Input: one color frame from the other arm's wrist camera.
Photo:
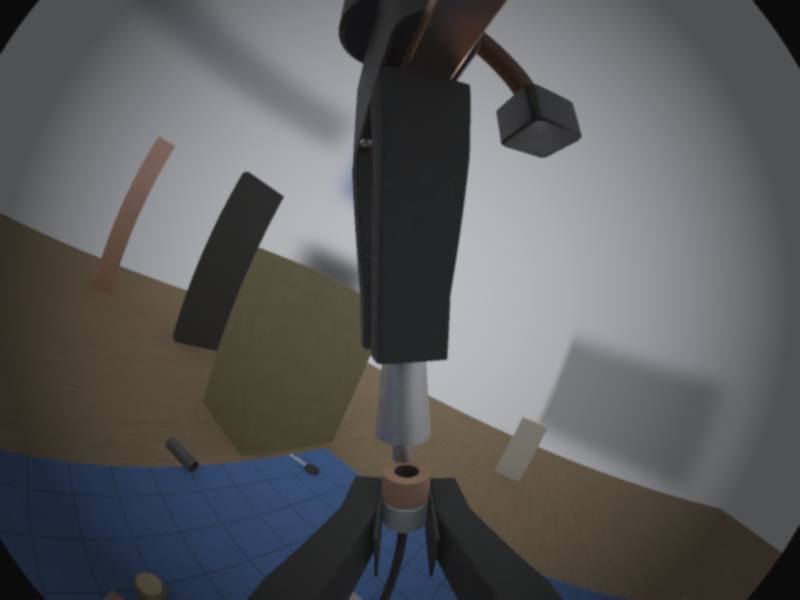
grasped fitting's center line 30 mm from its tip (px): x=403, y=381
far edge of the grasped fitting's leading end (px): x=402, y=454
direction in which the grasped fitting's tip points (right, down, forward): [-0.01, 1.00, -0.05]
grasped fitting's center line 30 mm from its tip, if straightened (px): x=404, y=381
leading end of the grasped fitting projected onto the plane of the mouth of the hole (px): x=401, y=459
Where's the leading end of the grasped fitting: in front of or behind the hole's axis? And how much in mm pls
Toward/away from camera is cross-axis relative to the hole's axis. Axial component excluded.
behind, 8.3 mm
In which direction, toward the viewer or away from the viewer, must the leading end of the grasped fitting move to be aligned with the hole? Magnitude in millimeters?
toward, 8.3 mm
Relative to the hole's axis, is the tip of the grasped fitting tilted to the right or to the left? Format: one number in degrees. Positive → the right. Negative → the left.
1
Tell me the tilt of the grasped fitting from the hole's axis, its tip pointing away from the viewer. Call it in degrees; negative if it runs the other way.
-1
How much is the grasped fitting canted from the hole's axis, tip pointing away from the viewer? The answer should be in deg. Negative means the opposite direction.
-1
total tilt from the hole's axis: 2 deg
